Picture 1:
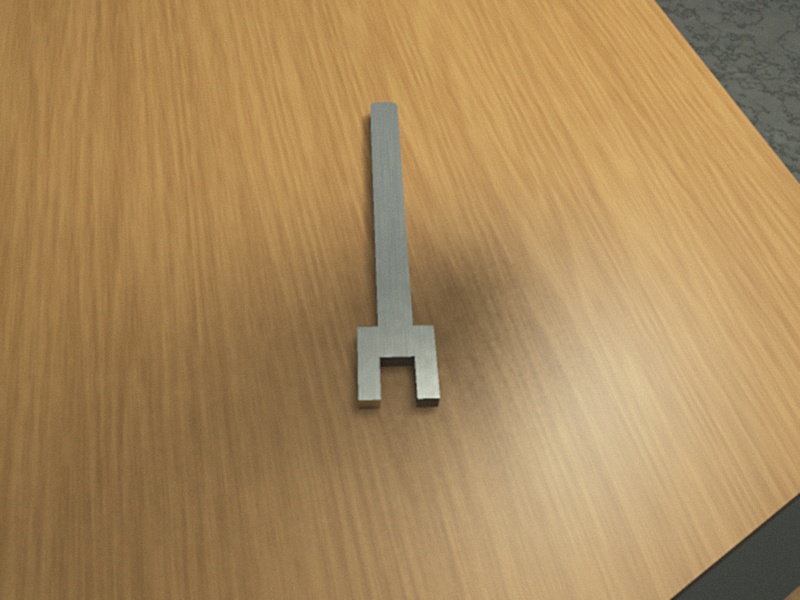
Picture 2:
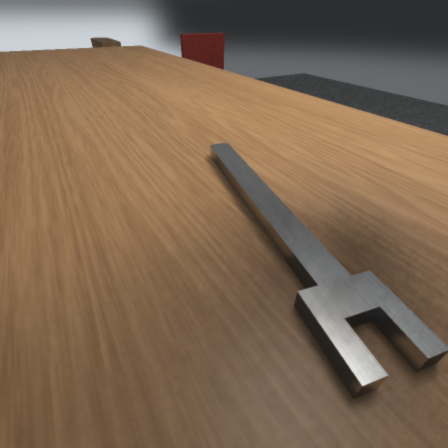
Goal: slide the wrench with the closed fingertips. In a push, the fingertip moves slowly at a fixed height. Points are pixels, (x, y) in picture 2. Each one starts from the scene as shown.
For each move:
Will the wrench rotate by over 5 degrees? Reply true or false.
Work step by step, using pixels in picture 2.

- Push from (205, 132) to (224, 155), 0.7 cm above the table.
Center of mass: (276, 220)
The line of the push goes through the center of mass.
That leaves almost no lever to turn it.
Answer: false

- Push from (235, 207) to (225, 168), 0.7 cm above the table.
Center of mass: (276, 220)
Looking along the push, its line passes 2.6 cm left of the center of mass.
The fingertip meets that side 78° from head-on, so it slides along it, and the force ends up near the center of mass.
Answer: false
